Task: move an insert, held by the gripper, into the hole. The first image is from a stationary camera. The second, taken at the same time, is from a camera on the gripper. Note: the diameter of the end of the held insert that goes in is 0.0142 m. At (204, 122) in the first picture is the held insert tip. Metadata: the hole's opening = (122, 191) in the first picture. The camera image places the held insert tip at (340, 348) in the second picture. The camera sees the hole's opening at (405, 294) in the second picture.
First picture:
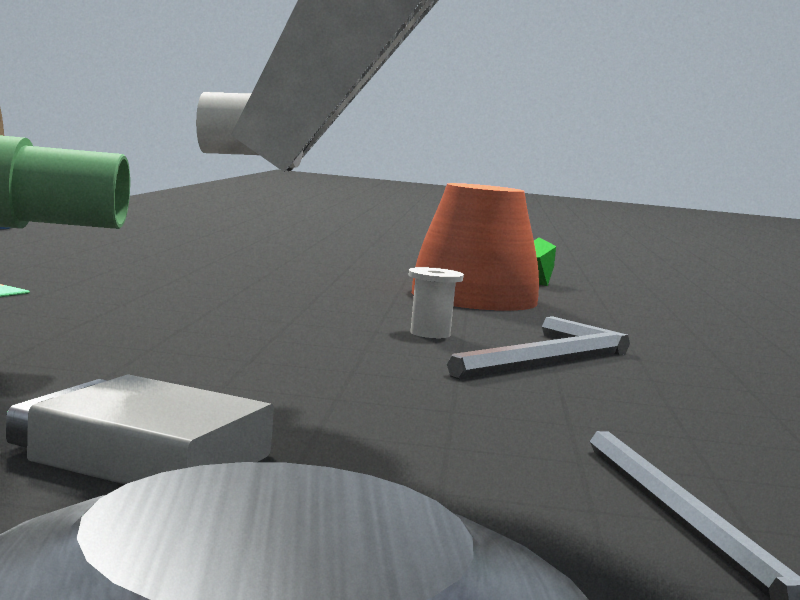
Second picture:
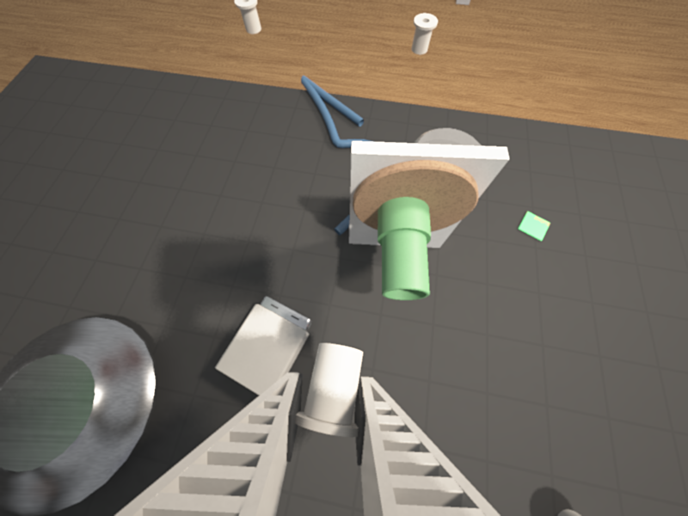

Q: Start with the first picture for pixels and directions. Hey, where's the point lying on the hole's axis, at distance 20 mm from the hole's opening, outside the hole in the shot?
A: (199, 198)
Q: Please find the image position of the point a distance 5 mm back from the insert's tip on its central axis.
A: (225, 123)
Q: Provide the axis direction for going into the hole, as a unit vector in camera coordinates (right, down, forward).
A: [-0.99, -0.08, -0.06]
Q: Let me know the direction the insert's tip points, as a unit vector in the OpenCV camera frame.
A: [-1.00, -0.05, 0.08]
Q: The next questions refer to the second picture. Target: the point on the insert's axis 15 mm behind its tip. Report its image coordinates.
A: (331, 400)
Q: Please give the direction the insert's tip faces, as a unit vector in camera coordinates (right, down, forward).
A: [0.19, -0.89, 0.41]
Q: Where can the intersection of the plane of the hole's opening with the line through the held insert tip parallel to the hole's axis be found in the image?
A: (345, 277)
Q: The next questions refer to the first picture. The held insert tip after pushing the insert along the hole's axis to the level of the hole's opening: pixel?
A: (102, 113)
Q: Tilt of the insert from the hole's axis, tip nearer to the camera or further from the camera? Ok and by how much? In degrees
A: Further, 8°
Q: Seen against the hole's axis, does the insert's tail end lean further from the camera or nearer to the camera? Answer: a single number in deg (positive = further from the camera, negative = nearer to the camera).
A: -8
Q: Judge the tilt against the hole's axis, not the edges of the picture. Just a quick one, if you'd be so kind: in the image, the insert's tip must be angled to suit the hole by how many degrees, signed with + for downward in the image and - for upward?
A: -3°
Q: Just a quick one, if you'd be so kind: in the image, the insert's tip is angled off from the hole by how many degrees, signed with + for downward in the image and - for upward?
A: +3°
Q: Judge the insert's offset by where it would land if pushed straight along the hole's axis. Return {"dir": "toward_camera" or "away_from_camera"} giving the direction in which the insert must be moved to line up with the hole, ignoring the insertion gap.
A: {"dir": "away_from_camera"}
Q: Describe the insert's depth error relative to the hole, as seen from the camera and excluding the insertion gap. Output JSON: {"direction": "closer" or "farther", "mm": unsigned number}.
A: {"direction": "closer", "mm": 26.2}
